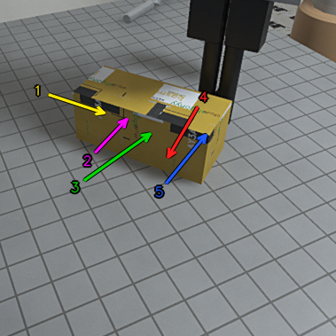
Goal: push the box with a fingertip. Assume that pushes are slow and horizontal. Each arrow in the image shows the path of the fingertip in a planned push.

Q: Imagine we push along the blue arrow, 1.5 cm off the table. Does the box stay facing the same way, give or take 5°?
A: No

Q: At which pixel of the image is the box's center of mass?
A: (149, 120)

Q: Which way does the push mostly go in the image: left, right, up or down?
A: up
